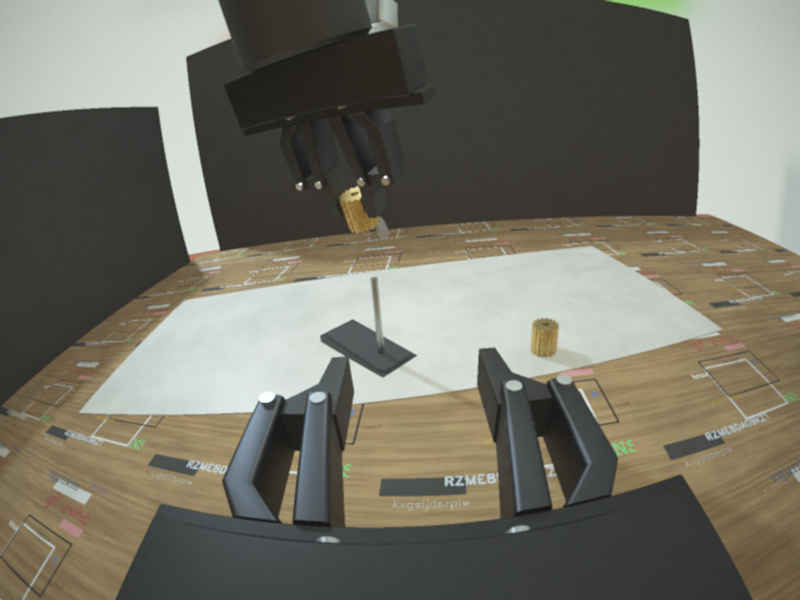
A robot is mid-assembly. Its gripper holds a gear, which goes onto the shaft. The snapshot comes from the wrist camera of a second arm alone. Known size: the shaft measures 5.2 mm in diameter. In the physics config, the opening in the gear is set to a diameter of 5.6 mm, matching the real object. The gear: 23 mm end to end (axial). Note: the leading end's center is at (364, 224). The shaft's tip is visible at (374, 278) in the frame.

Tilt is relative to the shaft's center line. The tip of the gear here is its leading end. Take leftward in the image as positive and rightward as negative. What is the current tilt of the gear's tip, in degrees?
-11°
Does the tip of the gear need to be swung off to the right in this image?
No.
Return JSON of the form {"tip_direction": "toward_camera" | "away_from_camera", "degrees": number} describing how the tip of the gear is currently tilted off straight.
{"tip_direction": "away_from_camera", "degrees": 14}
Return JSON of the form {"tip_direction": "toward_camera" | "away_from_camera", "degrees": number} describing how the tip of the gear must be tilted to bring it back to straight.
{"tip_direction": "toward_camera", "degrees": 14}
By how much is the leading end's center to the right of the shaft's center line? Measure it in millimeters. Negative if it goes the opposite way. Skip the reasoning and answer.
-3
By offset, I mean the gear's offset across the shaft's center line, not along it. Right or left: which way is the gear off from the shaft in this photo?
It's off to the left.
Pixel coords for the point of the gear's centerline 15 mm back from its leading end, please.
(358, 204)
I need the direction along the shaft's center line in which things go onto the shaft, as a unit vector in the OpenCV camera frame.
[0.05, 0.88, 0.47]
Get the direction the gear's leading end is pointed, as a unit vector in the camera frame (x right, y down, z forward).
[0.22, 0.71, 0.67]
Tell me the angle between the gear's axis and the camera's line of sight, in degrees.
61 deg
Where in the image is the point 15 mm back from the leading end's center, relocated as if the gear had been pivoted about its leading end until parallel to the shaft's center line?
(362, 201)
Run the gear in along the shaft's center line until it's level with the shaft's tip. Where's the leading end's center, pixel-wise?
(370, 278)
